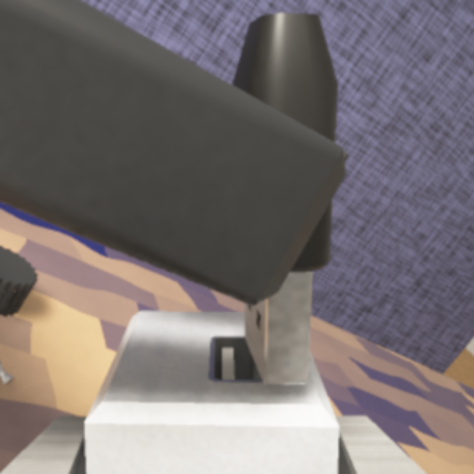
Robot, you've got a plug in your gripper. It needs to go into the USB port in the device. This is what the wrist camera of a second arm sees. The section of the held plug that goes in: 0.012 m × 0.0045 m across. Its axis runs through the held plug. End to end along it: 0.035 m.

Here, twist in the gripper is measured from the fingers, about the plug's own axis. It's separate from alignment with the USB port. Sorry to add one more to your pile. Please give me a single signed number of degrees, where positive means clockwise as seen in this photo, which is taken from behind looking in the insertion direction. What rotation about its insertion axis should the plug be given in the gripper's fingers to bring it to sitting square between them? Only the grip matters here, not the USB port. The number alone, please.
7.4
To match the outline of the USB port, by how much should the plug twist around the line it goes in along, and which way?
Clockwise, 7.4°.
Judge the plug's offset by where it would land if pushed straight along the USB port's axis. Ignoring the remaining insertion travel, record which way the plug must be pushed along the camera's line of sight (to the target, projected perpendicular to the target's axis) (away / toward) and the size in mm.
Away, 6.2 mm
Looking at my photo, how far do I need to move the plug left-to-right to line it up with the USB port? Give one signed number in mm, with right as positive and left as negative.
-4.3 mm
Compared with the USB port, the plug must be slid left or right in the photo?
Left
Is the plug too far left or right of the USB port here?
right
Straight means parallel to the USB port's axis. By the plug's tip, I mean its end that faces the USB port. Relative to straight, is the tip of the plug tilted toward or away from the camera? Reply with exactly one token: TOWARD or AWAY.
AWAY
